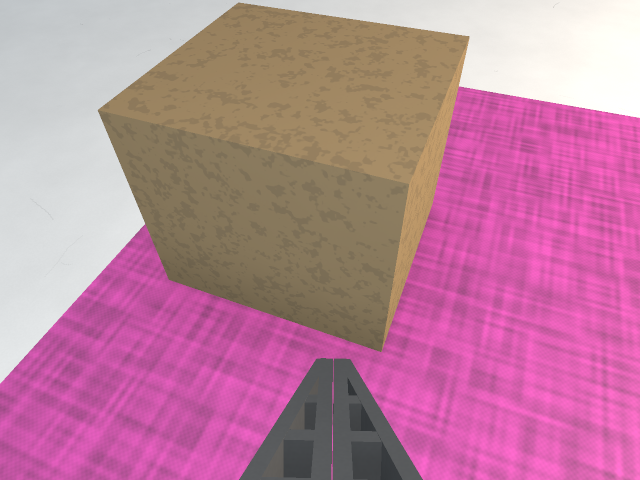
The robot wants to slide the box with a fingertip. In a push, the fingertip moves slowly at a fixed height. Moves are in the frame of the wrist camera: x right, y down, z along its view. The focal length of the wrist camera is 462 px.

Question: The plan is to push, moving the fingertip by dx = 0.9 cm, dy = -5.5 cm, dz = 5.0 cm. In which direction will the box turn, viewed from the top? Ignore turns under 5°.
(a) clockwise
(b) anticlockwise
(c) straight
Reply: b

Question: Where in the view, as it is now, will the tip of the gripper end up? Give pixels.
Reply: [354, 197]

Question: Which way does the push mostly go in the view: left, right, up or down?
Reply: up

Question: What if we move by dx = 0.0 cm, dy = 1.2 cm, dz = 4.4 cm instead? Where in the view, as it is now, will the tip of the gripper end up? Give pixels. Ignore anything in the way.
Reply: [329, 380]

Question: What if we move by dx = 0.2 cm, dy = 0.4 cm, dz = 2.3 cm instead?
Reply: [338, 374]
